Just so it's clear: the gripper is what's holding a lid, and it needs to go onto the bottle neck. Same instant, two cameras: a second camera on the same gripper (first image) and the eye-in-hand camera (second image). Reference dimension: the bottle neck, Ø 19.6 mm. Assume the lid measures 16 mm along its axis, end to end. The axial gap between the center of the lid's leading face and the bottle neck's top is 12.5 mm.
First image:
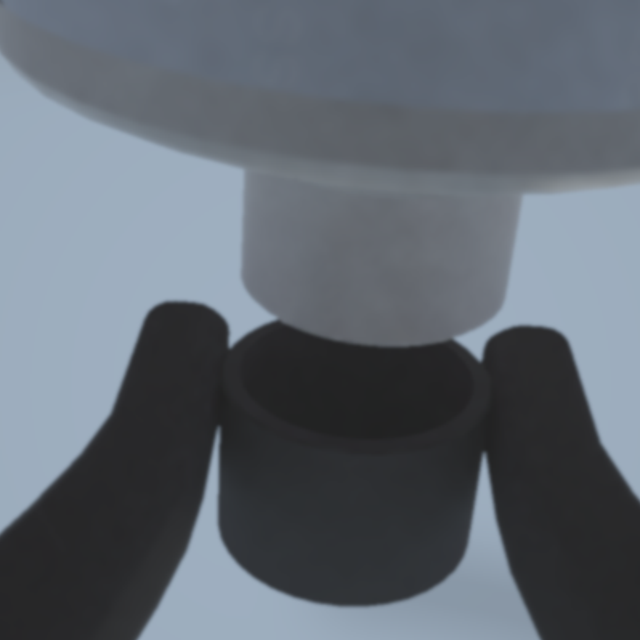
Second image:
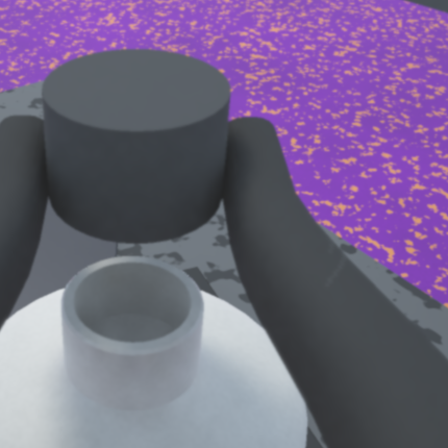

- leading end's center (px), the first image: (356, 373)
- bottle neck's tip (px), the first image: (372, 282)
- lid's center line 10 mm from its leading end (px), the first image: (348, 467)
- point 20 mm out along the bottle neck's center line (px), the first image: (351, 496)
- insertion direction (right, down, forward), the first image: [0.07, -0.85, -0.53]
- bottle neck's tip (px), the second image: (132, 299)
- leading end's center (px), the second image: (135, 192)
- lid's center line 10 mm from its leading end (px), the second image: (135, 127)
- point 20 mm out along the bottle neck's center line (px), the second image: (133, 175)
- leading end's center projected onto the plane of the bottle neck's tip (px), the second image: (134, 263)
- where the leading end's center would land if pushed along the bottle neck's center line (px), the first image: (369, 239)
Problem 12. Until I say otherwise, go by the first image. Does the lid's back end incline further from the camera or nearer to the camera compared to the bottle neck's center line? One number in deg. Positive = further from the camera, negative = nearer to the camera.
0
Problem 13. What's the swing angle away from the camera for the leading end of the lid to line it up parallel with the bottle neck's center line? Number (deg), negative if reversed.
0
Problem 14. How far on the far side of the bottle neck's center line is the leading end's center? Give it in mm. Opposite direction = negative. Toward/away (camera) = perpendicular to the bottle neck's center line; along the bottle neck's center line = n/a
+7.6
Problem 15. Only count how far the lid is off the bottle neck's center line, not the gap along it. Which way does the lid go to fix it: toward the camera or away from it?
Toward the camera, 7.6 mm.
